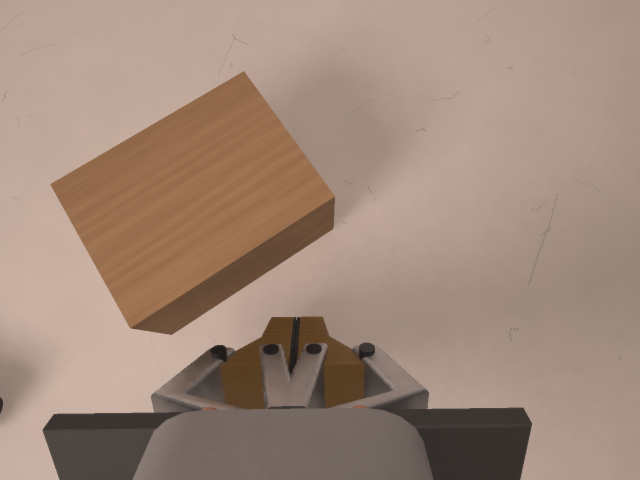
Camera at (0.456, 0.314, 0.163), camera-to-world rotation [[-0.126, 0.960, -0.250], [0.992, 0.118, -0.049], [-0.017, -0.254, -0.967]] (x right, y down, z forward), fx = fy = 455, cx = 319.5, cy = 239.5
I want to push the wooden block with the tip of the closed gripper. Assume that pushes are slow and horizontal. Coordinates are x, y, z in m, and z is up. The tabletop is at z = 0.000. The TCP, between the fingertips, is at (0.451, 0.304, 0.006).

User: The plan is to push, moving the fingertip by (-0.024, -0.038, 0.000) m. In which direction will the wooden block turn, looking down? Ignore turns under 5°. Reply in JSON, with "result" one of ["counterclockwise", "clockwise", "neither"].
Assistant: {"result": "clockwise"}
